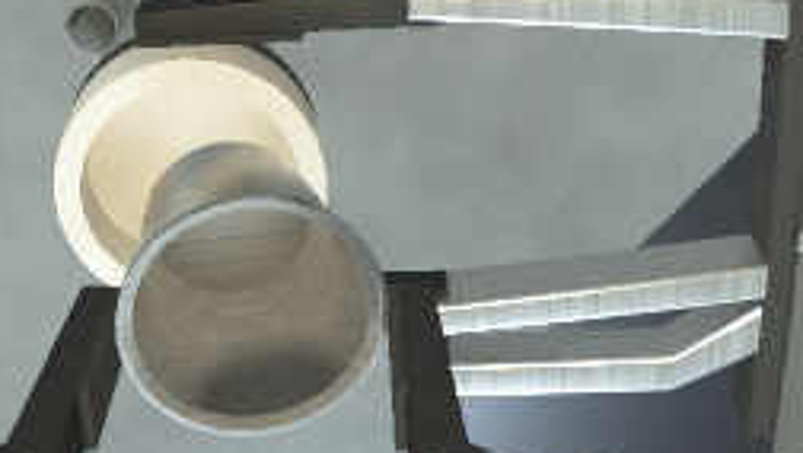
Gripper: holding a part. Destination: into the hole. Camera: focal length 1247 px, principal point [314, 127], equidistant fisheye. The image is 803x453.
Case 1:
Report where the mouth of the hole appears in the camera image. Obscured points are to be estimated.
[190, 191]

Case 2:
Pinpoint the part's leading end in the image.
[229, 220]

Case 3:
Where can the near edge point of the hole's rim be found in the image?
[191, 86]

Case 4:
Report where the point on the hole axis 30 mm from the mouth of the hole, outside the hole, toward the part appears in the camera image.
[186, 265]

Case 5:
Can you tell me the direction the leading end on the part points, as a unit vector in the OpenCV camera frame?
[-0.16, -0.37, 0.91]

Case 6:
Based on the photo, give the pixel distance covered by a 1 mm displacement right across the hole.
5.4

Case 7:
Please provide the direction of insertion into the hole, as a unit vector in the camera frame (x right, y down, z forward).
[-0.07, -0.36, 0.93]

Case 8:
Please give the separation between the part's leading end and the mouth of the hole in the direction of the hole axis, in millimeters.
12 mm

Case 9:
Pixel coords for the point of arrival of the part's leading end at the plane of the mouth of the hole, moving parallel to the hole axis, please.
[229, 192]

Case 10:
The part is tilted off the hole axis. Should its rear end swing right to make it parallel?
No

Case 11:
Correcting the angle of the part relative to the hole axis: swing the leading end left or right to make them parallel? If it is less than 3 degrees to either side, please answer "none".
Right

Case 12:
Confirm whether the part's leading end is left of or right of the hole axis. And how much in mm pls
Right, 7 mm

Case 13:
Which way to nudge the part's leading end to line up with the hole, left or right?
Left
